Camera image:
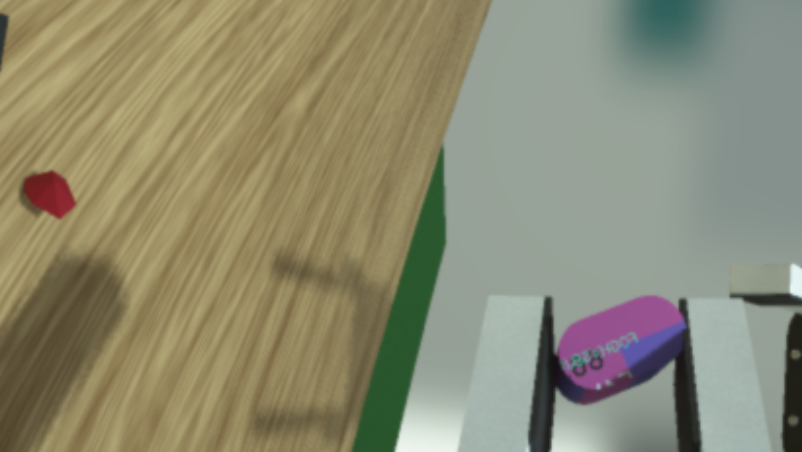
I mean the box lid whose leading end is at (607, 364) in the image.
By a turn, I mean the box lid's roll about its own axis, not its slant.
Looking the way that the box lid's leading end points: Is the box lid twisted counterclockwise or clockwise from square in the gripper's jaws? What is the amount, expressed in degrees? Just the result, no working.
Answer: 24° counterclockwise

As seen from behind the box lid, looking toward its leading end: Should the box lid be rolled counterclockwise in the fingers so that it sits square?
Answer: No
